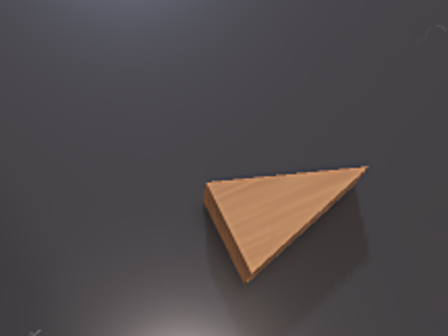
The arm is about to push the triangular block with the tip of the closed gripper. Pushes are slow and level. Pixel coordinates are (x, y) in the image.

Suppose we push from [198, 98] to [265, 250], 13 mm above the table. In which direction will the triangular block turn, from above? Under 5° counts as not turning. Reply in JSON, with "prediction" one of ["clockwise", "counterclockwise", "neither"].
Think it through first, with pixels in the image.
In the image, it goes mostly down.
The center of mass is at [271, 214].
The push's line passes left of the center of mass.
Pushing down, left of the center of mass, turns it counterclockwise.
Answer: {"prediction": "counterclockwise"}
